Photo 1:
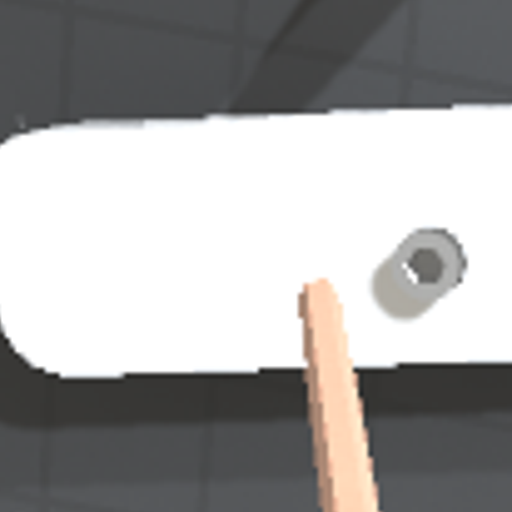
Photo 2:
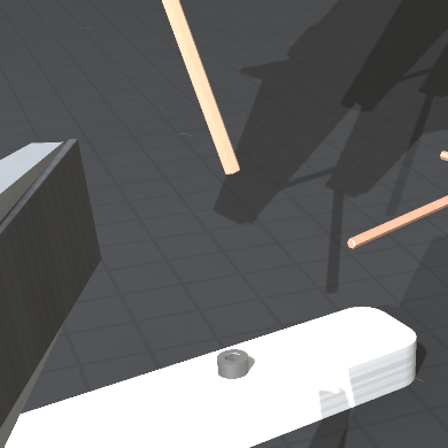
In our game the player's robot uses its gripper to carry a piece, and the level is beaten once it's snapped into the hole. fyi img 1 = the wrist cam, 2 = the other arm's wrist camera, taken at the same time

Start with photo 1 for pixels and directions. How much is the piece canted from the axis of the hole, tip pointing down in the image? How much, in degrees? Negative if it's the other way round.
-8

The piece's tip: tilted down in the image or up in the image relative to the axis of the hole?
Up

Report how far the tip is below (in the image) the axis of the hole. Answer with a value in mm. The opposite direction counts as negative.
-4

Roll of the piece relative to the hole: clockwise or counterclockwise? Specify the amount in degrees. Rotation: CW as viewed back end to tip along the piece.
Hard to tell from this view: somewhere between 24 degrees clockwise and 5 degrees counterclockwise. I'd look again from closer, or from another side.

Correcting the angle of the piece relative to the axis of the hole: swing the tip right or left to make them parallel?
Right

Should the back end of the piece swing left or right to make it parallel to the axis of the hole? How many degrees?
15 degrees left
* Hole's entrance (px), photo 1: (425,266)
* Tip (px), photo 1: (318,296)
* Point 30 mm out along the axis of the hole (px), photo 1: (358,318)
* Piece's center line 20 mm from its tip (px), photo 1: (331,381)
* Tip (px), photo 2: (233,171)
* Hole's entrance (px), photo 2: (232,356)
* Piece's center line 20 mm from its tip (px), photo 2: (197,74)
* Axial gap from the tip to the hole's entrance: 43 mm
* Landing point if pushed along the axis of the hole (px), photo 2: (241,364)
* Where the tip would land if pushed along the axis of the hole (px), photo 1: (422,226)

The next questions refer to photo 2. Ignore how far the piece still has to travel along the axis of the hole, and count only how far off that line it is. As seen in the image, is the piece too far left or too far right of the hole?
Too far right

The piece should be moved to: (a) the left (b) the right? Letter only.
a
